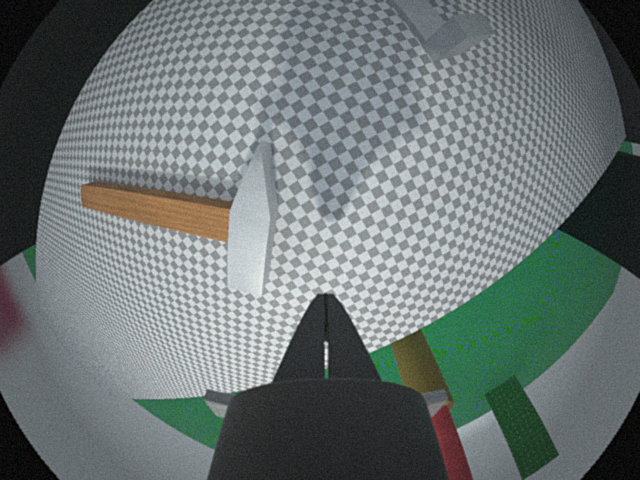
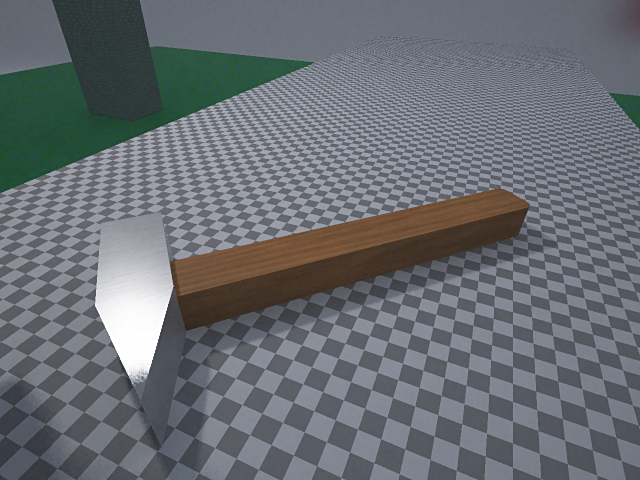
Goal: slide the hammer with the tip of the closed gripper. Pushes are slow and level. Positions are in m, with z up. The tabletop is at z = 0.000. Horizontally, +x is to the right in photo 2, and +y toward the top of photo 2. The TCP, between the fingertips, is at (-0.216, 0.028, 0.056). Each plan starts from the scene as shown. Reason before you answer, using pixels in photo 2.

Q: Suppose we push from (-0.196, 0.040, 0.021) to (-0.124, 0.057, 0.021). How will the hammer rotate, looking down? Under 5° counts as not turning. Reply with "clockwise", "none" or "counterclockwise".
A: Center of mass: (173, 286)
Path: (50, 272) to (209, 253)
Looking along the push, its line passes 0.014 m left of the center of mass.
Pushing on the left turns it clockwise.
Answer: clockwise

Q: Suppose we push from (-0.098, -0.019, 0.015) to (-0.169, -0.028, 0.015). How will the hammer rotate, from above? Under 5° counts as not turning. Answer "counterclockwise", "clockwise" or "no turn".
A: Center of mass: (173, 286)
Path: (232, 395) to (18, 417)
Looking along the push, its line passes 0.063 m left of the center of mass.
Pushing on the left turns it clockwise.
Answer: clockwise

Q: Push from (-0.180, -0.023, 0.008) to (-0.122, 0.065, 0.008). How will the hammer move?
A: Center of mass: (173, 286)
Path: (7, 413) to (219, 264)
Looking along the push, its line passes 0.001 m left of the center of mass.
That leaves almost no lever to turn it.
Answer: It slides along with almost no turn.

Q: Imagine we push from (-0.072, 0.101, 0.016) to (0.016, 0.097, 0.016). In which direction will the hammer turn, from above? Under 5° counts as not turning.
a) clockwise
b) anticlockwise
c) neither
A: Center of mass: (173, 286)
Path: (309, 219) to (450, 224)
Looking along the push, its line passes 0.064 m left of the center of mass.
Pushing on the left turns it clockwise.
Answer: a

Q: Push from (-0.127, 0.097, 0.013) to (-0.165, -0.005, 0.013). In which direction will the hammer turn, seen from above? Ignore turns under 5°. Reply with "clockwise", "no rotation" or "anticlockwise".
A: Center of mass: (173, 286)
Path: (220, 224) to (71, 363)
Looking along the push, its line passes 0.010 m right of the center of mass.
Pushing on the right turns it counterclockwise.
Answer: anticlockwise

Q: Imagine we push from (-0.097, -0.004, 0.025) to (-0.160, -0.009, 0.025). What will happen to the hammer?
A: Center of mass: (173, 286)
Path: (238, 343) to (65, 351)
Looking along the push, its line passes 0.046 m left of the center of mass.
Pushing on the left turns it clockwise.
Answer: It slides, and turns clockwise by about 35° (seen from above).
